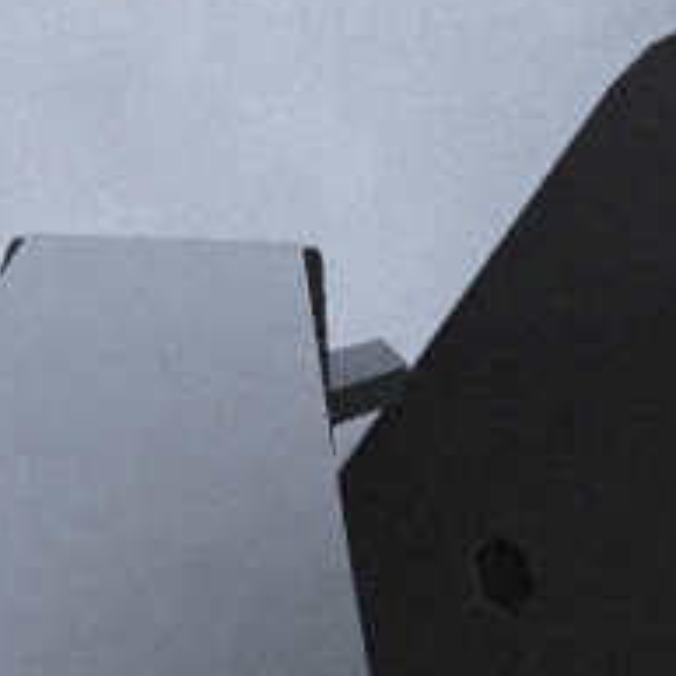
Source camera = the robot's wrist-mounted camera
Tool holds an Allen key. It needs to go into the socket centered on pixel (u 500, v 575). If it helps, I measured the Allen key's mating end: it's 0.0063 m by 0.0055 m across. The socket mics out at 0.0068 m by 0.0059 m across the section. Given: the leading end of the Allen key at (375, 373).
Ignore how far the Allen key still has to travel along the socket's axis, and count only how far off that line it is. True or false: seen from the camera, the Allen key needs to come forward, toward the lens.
True
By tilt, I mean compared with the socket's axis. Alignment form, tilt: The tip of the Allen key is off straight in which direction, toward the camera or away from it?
The tip is off straight by 26° away from the camera.
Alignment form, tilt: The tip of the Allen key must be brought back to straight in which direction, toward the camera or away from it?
The tip must be brought back 26° toward the camera.
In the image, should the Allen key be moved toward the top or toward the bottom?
Bottom
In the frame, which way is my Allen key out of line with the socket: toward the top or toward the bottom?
top
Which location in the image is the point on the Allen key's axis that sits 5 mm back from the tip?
(354, 380)
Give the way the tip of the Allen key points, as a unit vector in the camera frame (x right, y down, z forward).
[0.42, -0.09, 0.90]
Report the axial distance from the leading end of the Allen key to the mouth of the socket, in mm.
4 mm
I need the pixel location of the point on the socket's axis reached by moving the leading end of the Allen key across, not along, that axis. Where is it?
(466, 587)
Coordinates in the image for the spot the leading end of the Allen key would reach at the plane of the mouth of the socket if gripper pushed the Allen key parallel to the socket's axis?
(410, 364)
